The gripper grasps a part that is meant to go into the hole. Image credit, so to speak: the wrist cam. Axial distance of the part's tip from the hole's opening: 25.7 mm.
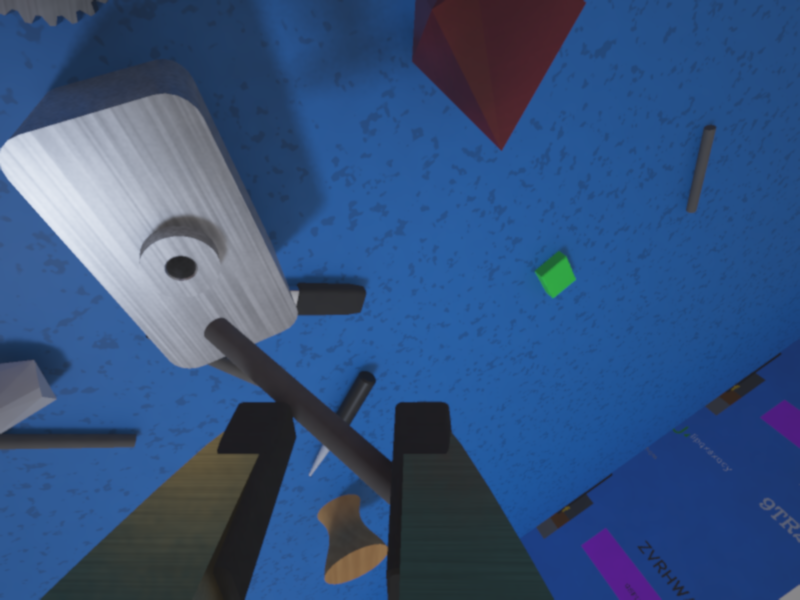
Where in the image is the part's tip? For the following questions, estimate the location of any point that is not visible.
[215, 328]

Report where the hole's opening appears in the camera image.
[181, 268]

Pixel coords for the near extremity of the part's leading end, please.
[215, 318]

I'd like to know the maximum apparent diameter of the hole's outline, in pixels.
30 px

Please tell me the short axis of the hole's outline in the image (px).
23 px

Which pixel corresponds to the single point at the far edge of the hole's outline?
[182, 279]

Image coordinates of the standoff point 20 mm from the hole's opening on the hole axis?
[184, 315]

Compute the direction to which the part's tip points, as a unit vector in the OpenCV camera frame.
[-0.78, -0.53, 0.33]

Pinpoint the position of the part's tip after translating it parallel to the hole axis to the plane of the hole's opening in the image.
[206, 267]

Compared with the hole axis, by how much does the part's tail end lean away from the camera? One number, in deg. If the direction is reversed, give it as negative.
7

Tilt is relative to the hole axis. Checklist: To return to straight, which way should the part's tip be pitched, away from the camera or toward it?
The tip should be pitched 7° away from the camera.

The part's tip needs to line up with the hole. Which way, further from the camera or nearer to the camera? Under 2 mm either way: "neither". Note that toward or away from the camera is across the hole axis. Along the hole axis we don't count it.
neither
